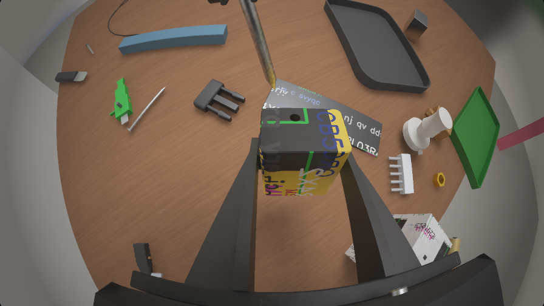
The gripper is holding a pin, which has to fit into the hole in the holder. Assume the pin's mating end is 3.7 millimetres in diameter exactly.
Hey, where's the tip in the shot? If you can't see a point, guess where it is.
(274, 89)
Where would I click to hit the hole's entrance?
(295, 117)
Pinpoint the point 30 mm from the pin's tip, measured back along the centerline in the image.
(250, 13)
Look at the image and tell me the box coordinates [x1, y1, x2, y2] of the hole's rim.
[289, 114, 300, 121]
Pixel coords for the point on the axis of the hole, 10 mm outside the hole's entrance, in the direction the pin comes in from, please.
(297, 99)
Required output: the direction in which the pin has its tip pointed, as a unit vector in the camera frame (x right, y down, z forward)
[0.22, 0.46, 0.86]
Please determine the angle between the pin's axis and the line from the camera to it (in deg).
48°
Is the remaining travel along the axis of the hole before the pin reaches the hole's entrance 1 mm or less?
no
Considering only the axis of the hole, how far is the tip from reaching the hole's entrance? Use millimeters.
14 mm
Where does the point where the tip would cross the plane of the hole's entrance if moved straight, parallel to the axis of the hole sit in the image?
(274, 117)
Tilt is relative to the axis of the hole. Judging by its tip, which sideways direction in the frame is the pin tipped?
Right
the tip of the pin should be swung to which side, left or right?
left
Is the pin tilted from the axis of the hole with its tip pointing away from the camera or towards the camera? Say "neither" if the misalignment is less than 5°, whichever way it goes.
away
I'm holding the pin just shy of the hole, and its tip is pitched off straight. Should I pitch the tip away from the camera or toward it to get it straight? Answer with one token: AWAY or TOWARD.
TOWARD
